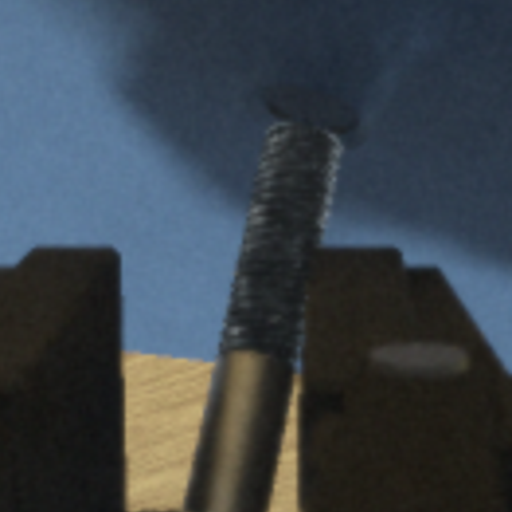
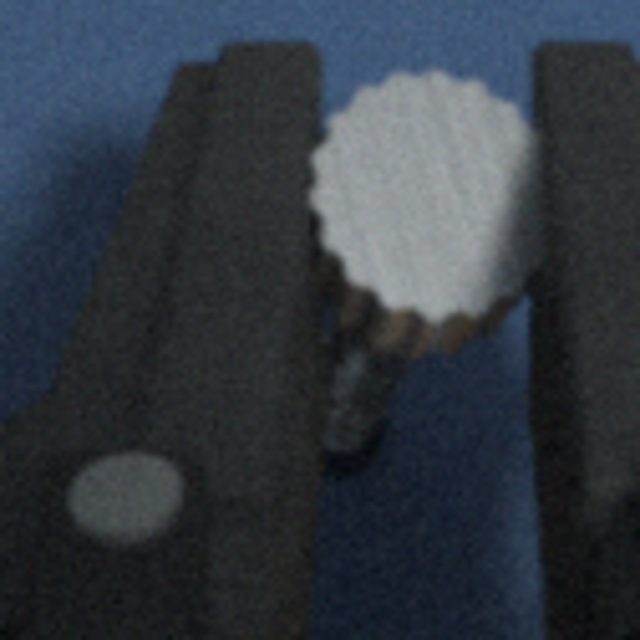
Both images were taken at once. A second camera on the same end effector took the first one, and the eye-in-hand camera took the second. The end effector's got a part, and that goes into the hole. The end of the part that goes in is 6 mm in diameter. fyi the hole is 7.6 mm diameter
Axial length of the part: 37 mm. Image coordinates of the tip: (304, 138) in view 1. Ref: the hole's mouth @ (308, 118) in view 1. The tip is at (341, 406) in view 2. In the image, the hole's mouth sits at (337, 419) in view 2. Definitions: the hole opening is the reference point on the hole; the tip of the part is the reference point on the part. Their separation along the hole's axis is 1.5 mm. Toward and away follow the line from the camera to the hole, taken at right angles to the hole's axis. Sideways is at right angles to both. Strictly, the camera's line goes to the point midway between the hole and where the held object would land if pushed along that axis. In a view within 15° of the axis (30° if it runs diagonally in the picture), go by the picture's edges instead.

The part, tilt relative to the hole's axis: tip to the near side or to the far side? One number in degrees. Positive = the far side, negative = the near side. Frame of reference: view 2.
4

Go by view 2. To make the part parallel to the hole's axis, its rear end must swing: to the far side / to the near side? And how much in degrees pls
4° to the far side

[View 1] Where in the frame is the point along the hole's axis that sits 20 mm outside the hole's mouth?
(238, 367)

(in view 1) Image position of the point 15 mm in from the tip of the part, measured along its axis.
(265, 323)

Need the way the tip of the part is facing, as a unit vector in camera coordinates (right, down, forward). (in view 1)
[0.18, -0.90, 0.39]

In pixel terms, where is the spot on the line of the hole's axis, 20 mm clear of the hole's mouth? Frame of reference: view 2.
(402, 306)

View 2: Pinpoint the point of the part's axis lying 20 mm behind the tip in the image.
(387, 301)

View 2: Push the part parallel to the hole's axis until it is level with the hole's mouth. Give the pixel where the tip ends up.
(337, 414)

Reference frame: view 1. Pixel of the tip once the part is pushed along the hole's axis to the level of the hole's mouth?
(309, 120)

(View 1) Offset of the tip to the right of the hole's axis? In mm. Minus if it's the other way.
0
